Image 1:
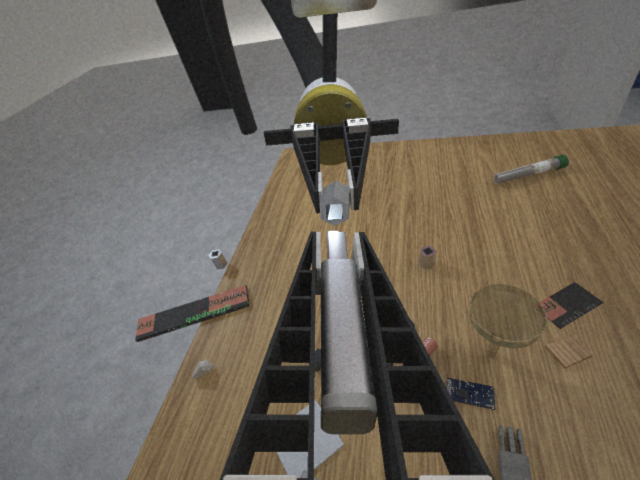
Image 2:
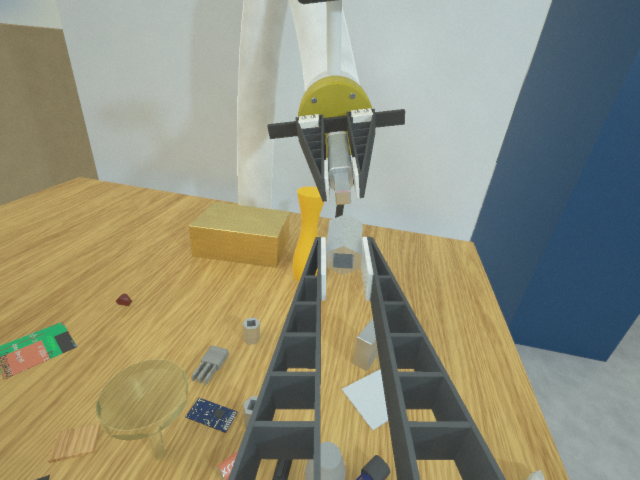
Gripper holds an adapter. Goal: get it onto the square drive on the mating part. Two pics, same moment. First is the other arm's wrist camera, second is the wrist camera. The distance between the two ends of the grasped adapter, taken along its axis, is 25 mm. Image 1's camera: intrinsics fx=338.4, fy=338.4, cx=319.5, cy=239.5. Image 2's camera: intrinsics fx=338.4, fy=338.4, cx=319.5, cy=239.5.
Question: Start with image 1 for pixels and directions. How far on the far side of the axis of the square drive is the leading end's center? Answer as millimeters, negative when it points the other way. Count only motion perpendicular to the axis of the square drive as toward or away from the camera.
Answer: +1.9

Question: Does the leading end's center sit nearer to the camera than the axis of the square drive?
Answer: No

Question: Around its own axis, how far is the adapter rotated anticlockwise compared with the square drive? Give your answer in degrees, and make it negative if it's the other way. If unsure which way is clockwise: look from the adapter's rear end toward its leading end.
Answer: -6.0

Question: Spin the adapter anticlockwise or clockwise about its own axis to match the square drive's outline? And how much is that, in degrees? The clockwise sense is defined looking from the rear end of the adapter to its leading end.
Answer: Anticlockwise, 6.0°

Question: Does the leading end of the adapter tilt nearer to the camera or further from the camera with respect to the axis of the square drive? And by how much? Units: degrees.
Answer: Nearer, 5.3°

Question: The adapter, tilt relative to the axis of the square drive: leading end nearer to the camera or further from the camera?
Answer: Nearer
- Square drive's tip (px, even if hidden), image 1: [335, 238]
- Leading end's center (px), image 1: [334, 211]
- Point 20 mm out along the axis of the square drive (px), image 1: [334, 217]
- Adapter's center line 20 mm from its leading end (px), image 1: [336, 197]
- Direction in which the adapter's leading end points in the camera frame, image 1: [-0.11, 0.53, -0.84]
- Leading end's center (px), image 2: [345, 228]
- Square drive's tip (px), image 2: [343, 198]
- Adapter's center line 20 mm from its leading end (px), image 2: [343, 254]
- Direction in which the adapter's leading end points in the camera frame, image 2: [0.11, -0.66, 0.74]
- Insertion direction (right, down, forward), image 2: [0.00, -0.60, 0.80]
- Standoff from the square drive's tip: 28.9 mm
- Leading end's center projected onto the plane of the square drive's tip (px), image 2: [342, 201]
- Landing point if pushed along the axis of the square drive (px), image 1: [336, 241]
